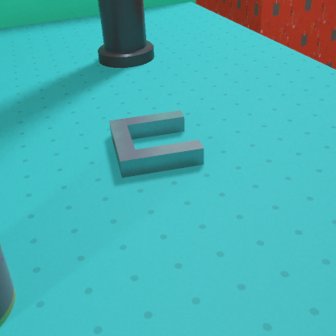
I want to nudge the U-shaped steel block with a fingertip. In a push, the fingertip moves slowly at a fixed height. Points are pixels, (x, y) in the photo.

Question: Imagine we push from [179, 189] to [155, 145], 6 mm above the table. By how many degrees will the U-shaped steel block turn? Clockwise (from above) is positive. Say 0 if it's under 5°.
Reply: -9
